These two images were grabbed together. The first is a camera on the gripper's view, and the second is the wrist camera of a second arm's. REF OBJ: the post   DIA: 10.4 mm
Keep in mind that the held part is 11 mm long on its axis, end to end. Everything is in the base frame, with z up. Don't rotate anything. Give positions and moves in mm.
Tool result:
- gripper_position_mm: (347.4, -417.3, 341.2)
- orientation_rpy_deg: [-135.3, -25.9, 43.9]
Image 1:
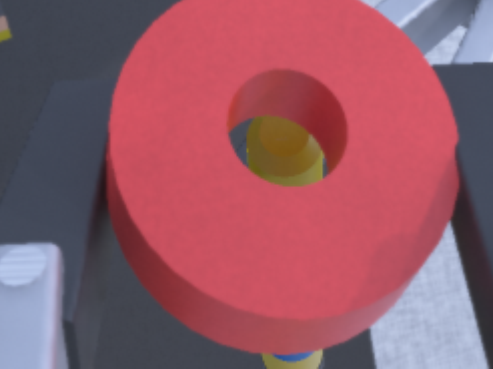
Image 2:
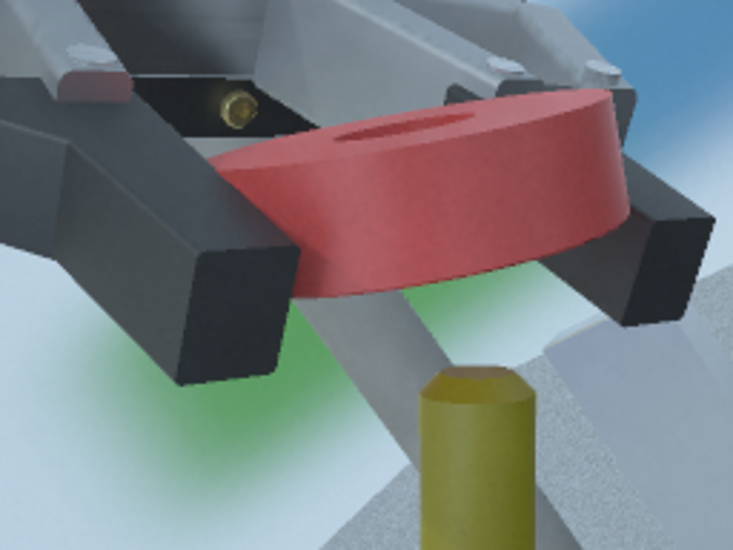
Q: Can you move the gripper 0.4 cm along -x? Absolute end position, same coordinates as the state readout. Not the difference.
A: (343.4, -417.3, 341.2)
